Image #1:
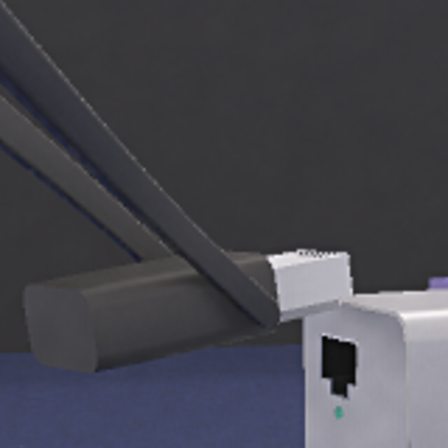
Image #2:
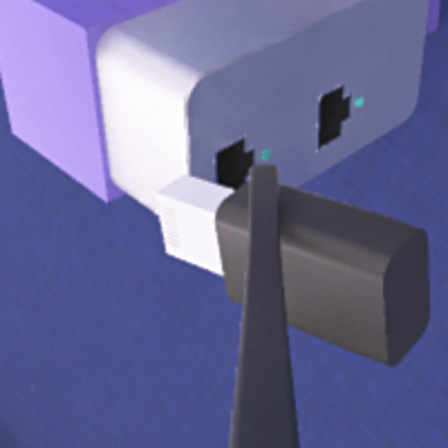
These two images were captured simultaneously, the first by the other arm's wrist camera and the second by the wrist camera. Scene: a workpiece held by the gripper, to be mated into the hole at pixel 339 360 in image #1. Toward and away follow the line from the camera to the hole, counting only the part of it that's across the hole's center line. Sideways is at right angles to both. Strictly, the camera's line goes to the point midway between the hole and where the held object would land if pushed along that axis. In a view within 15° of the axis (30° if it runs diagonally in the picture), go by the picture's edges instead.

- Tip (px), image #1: [328, 272]
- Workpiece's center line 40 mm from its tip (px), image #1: [85, 323]
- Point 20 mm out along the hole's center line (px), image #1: [214, 371]
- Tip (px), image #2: [174, 213]
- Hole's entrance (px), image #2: [231, 172]
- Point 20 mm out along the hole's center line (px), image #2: [315, 224]
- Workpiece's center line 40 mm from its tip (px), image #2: [383, 289]
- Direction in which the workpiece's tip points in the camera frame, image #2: [-0.78, -0.21, 0.60]
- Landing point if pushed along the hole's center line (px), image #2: [168, 209]
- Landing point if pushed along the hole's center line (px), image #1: [336, 272]
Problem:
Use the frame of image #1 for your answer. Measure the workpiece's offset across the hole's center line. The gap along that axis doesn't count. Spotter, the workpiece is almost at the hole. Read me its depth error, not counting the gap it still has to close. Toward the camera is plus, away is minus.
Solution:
+1.5 mm
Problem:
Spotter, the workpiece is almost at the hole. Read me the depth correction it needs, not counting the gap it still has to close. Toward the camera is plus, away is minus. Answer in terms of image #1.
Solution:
-1.5 mm
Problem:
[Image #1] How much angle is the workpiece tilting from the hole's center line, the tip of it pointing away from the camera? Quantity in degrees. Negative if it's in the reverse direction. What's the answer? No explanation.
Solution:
8
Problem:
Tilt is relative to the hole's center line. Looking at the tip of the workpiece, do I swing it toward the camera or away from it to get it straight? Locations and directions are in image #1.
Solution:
Toward
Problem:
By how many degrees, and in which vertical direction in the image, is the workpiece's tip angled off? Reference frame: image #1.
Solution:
8° up
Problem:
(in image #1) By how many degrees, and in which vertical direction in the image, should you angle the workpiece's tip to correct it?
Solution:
8° down
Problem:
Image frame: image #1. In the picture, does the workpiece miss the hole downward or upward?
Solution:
It misses upward in the picture.
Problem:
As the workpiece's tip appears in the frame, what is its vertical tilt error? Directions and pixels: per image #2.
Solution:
Tip tilted down
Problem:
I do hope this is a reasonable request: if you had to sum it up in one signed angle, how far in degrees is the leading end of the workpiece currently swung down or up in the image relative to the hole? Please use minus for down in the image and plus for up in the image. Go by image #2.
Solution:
-11°
